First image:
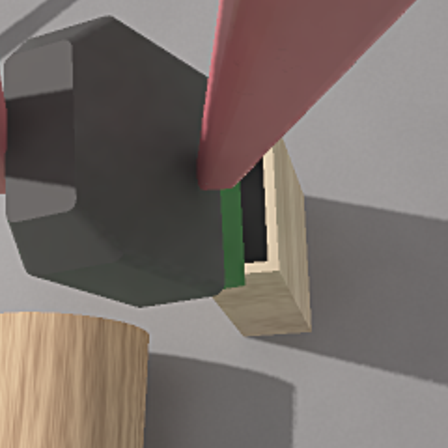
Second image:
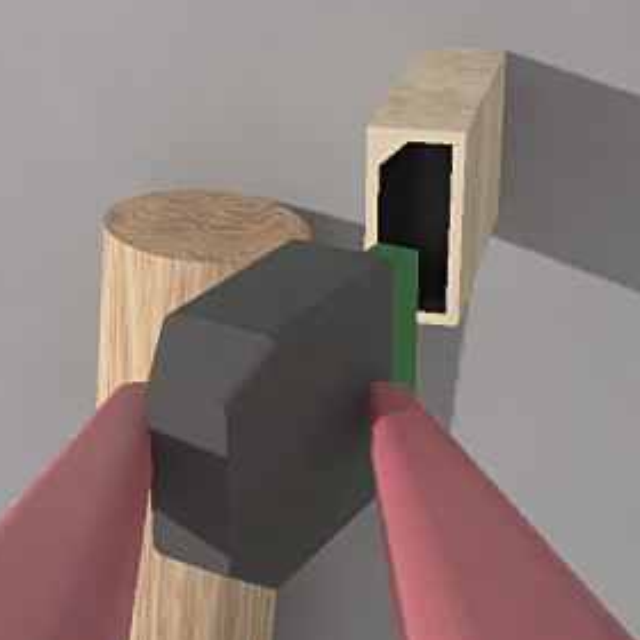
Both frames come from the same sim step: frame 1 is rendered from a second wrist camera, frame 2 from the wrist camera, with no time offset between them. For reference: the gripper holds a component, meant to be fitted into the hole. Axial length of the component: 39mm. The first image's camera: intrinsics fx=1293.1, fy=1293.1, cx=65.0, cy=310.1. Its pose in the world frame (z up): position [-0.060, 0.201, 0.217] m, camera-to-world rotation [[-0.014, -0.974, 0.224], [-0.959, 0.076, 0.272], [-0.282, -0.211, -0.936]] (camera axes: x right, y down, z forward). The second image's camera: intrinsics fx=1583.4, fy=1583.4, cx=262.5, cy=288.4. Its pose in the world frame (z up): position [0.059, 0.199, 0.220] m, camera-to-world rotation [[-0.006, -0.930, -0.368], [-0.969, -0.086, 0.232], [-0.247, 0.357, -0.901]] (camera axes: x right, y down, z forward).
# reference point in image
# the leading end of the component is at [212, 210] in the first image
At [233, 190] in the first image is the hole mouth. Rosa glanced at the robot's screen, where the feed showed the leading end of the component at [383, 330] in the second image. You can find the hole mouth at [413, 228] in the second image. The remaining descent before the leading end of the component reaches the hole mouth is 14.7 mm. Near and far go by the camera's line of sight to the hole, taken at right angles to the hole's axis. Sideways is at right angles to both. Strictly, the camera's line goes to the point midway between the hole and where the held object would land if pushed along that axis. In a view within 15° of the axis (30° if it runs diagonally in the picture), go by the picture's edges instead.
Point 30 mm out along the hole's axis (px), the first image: [193, 115]
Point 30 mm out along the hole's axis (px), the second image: [365, 323]
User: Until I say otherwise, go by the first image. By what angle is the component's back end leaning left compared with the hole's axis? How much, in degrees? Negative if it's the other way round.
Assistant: 17
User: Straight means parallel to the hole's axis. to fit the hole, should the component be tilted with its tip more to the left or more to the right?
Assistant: left
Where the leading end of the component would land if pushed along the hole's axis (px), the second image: [405, 284]
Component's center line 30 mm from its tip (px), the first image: [85, 152]
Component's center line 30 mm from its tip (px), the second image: [239, 441]
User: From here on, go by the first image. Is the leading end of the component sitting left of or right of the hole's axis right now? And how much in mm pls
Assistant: Left, 4 mm
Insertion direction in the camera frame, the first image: [0.28, 0.21, 0.94]
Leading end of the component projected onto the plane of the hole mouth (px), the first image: [230, 240]
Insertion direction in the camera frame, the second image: [0.25, -0.36, 0.90]
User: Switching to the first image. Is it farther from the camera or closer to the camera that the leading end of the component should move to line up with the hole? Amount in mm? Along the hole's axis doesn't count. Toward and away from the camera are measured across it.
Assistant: Farther, 6 mm
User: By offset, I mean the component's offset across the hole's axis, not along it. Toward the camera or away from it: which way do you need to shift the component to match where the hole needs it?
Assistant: Away
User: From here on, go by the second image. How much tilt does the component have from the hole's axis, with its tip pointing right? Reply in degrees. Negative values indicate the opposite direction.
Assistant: 16
